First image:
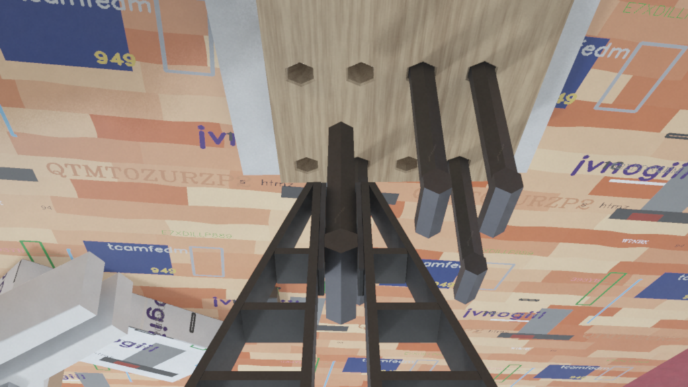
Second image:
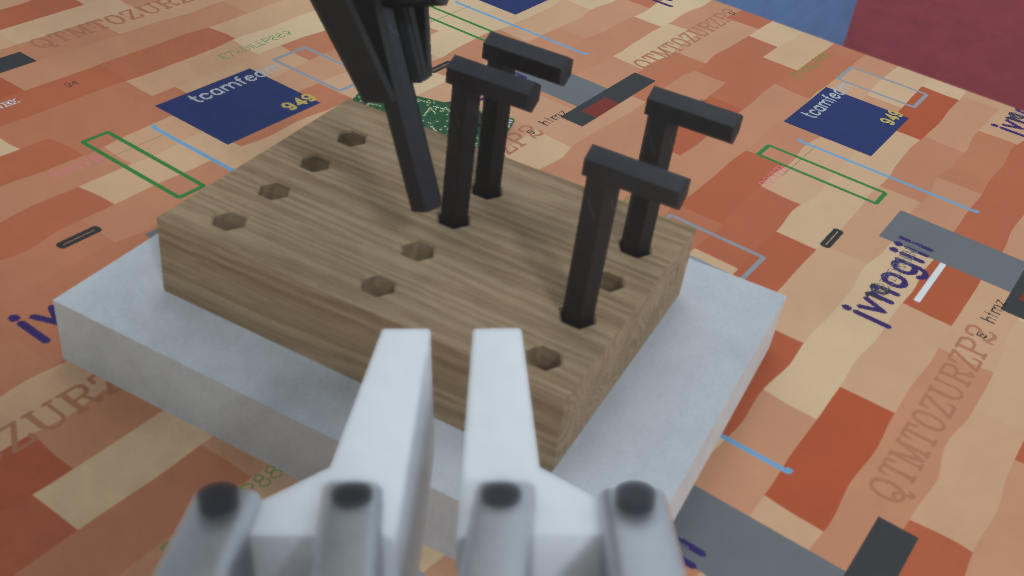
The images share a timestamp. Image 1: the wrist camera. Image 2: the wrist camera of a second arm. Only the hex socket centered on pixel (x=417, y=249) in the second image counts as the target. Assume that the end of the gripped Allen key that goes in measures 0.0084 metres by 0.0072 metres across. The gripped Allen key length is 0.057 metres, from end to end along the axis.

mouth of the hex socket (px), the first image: (360, 74)
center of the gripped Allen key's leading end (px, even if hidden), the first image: (341, 132)
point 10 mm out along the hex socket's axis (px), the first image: (361, 98)
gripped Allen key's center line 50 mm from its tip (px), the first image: (341, 245)
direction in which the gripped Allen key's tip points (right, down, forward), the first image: [0.00, -0.58, 0.81]
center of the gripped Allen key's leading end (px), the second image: (426, 206)
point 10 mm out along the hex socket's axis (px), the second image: (420, 217)
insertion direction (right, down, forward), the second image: [-0.12, 0.79, 0.60]
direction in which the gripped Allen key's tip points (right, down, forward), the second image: [0.19, 0.86, 0.47]
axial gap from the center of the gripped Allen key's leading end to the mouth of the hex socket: 18.7 mm
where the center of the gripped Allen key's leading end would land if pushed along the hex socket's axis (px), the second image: (422, 268)
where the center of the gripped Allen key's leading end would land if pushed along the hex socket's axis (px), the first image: (340, 86)
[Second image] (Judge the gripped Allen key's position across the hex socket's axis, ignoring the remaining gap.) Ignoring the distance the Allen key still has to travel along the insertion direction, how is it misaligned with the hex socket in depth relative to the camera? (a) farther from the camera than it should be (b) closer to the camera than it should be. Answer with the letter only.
b
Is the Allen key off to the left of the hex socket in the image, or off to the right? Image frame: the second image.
It's off to the right.
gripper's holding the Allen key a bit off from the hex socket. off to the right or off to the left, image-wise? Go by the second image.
to the right
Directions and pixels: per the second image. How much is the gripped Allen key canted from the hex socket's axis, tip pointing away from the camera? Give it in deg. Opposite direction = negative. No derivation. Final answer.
-9
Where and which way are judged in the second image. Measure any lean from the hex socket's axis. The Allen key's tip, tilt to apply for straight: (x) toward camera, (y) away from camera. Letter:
y
